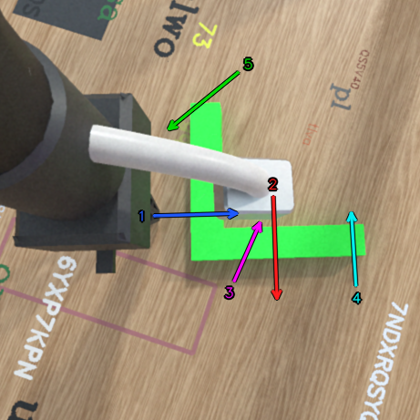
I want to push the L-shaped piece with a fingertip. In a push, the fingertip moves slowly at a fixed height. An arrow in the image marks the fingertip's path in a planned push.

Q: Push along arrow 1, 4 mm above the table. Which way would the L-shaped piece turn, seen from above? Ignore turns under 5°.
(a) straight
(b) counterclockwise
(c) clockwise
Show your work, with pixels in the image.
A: The push goes from (154, 215) to (236, 213).
In the image, it goes mostly right.
The center of mass is at (246, 209).
The push's line passes through the center of mass.
Pushing right, through the center of mass, slides it with almost no turn.
Answer: a
